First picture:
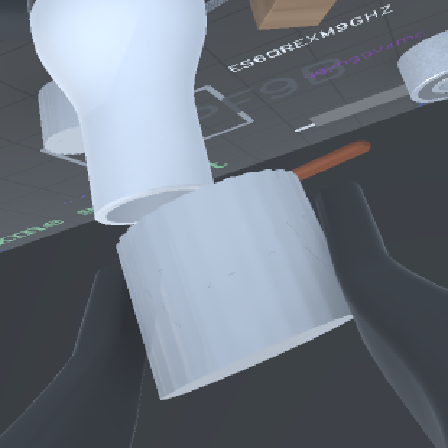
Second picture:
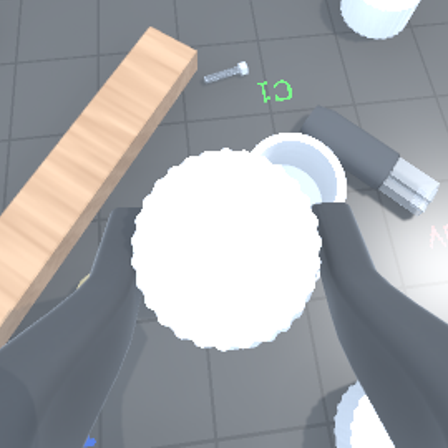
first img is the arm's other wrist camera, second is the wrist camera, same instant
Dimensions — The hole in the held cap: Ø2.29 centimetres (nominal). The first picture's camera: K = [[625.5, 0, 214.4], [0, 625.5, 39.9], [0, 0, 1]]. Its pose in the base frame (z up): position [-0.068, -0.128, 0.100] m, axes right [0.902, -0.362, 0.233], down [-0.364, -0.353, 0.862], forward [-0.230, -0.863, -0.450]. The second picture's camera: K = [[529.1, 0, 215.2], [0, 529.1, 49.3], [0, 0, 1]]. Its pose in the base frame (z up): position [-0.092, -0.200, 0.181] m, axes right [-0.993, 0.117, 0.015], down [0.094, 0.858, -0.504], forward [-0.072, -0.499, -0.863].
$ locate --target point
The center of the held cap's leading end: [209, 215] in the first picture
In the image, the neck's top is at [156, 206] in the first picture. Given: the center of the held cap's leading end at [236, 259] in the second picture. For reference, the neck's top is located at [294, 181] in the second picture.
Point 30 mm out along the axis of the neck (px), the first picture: [193, 398]
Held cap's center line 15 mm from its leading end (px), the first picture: [249, 320]
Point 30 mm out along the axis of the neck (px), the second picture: [321, 125]
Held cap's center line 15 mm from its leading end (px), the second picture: [227, 245]
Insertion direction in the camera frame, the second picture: [-0.01, 0.50, 0.86]
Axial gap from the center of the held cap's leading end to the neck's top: 7 mm
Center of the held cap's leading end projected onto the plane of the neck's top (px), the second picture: [234, 265]
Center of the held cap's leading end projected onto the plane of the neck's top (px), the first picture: [198, 165]
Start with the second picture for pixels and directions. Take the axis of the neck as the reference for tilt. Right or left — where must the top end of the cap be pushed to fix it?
It must be pushed to the right.
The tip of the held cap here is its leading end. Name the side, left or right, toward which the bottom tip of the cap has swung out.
right
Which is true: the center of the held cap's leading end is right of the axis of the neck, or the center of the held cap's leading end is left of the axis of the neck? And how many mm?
Left, 13 mm
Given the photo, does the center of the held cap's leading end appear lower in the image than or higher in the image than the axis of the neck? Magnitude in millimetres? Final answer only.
Lower, 16 mm
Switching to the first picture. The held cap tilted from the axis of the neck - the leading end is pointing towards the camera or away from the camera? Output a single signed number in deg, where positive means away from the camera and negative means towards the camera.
3
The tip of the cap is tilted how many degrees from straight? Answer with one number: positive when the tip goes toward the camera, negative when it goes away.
-3°
